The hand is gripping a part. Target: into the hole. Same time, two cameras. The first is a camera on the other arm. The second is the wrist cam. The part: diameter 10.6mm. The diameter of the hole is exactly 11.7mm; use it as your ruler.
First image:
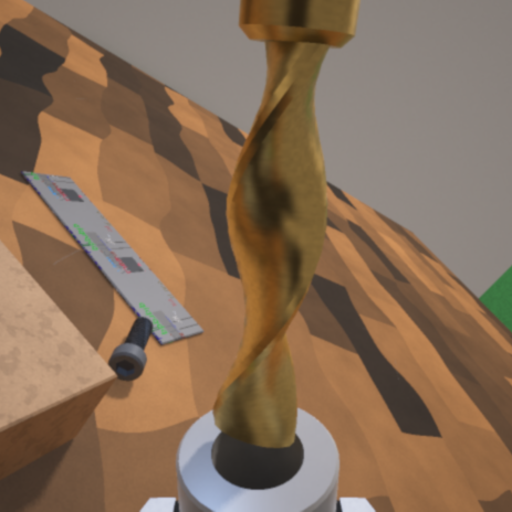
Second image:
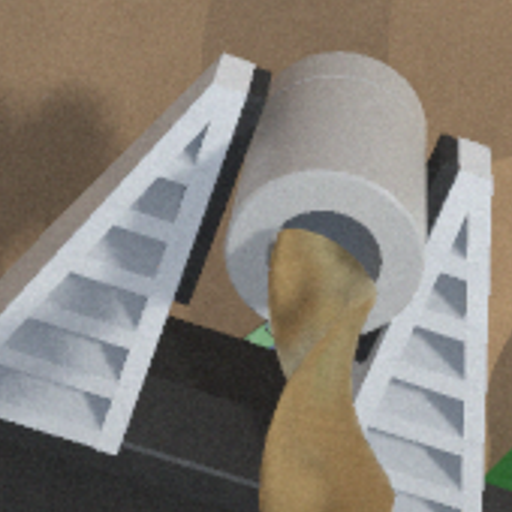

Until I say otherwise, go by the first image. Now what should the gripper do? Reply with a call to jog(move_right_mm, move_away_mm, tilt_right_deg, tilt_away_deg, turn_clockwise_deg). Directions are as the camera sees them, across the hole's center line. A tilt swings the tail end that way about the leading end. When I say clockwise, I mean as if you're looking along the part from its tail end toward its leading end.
jog(0.5, -1.3, -5, 0, 0)
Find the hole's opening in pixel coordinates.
(257, 450)
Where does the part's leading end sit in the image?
(253, 430)
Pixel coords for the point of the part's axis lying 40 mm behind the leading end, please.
(288, 102)
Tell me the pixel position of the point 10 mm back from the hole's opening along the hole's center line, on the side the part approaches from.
(257, 385)
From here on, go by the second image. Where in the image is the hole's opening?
(324, 259)
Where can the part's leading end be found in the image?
(321, 259)
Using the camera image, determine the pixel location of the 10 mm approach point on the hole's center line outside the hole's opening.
(316, 318)
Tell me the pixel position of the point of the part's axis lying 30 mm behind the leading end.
(326, 476)
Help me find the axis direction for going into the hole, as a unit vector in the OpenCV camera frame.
[0.06, -0.52, 0.85]
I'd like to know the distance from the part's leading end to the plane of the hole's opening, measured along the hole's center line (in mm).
2.1 mm
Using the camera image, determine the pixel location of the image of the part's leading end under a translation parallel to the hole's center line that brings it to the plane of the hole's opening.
(323, 247)
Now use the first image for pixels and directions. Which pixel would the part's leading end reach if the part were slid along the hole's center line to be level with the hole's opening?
(253, 442)
